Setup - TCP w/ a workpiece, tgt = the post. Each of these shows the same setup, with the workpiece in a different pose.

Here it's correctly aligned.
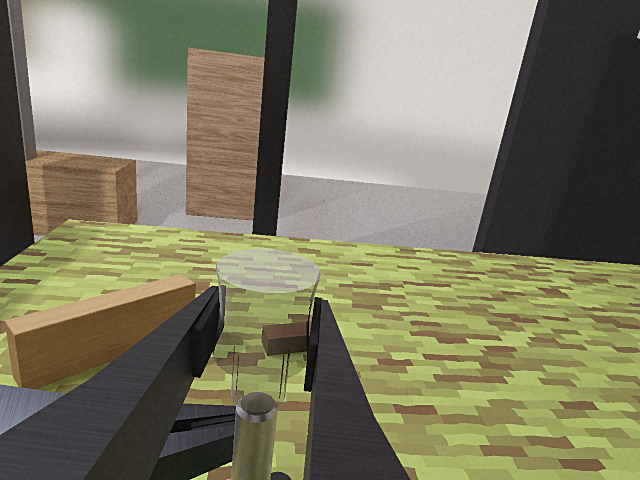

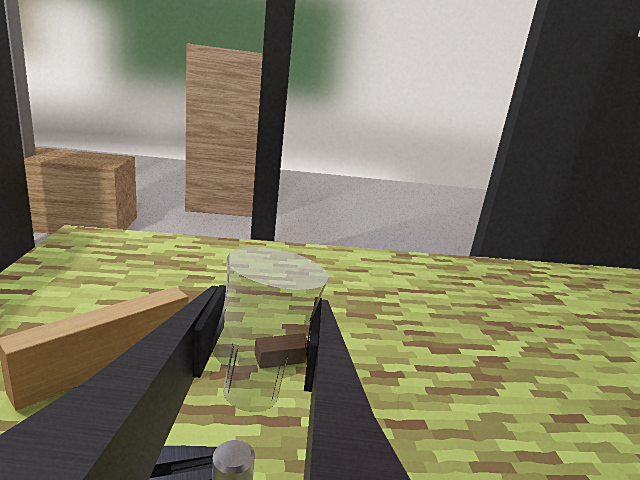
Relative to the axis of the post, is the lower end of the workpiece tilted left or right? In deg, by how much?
left, 7°

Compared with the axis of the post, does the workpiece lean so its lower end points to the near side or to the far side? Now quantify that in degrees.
near side, 4°
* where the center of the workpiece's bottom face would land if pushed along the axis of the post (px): [246, 446]
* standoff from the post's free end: 24.6 mm

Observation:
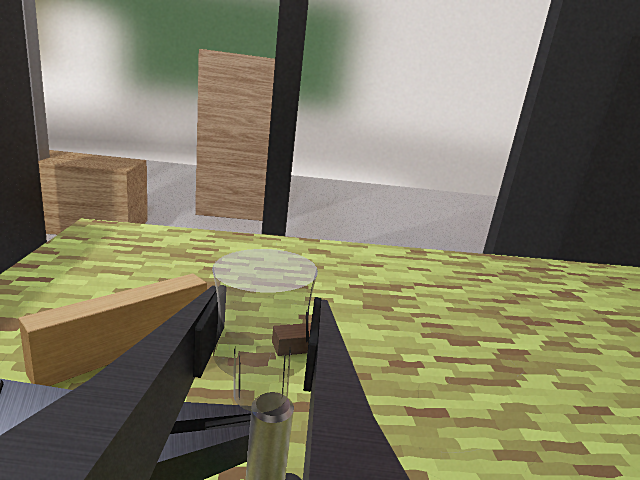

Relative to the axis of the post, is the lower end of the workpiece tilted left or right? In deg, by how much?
right, 2°
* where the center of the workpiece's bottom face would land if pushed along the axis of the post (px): [260, 399]
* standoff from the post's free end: 2.5 mm

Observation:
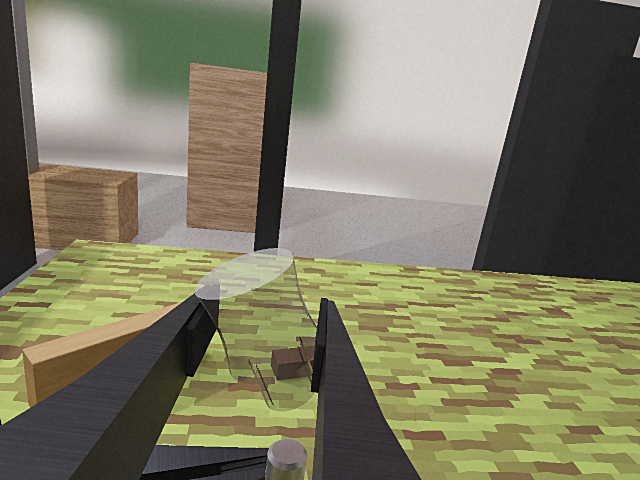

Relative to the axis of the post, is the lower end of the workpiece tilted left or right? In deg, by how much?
right, 23°

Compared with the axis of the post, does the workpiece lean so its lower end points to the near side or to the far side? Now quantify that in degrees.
far side, 2°
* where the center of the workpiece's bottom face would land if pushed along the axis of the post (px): [284, 452]
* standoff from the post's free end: 27.7 mm

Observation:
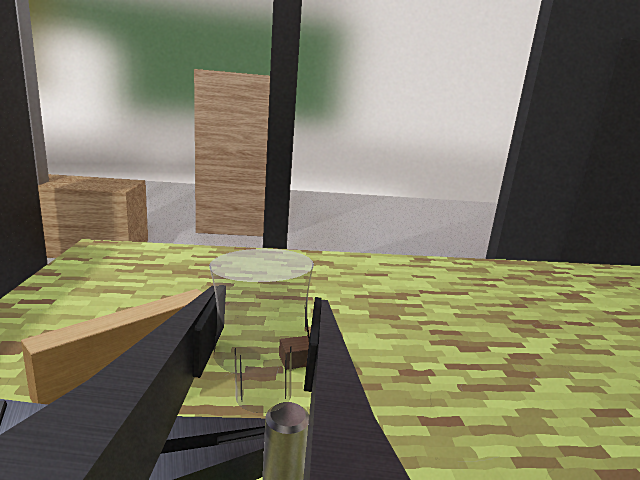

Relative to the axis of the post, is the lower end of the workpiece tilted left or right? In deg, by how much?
right, 3°

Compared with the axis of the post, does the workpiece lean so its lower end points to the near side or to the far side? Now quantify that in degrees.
near side, 3°
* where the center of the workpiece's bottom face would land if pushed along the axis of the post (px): [263, 401]
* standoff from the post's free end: 2.3 mm

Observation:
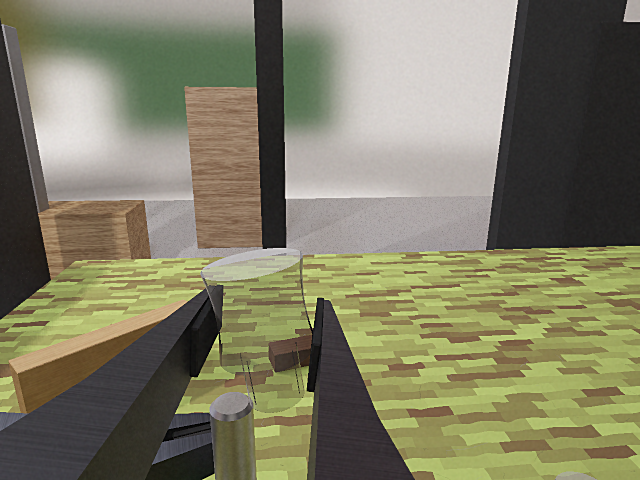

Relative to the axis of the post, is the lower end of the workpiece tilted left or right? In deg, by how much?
right, 8°

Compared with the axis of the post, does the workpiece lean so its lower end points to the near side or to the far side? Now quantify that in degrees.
near side, 5°
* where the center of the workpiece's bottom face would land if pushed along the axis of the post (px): [277, 402]
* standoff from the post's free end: 2.9 mm
